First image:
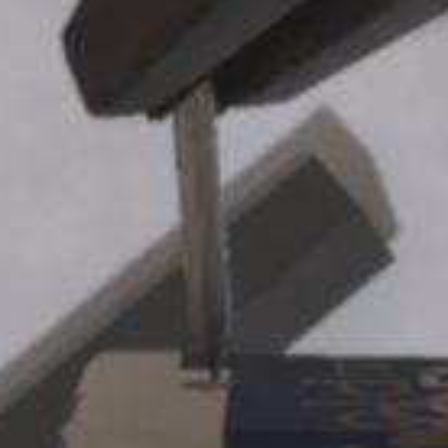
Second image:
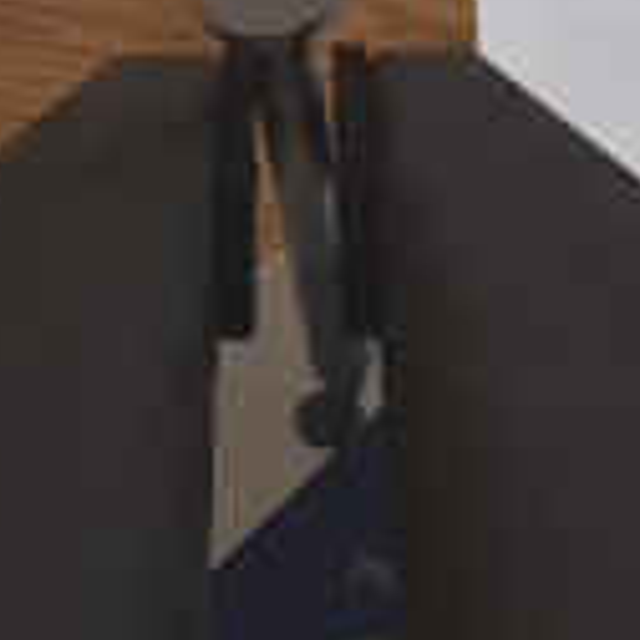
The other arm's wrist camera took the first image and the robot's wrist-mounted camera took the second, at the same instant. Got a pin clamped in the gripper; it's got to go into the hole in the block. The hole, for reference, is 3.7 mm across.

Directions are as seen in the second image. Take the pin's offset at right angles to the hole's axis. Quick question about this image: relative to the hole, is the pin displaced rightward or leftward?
It's displaced rightward.
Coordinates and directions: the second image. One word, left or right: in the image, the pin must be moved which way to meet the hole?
left
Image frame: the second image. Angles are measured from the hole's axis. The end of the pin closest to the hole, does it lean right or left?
It leans right.
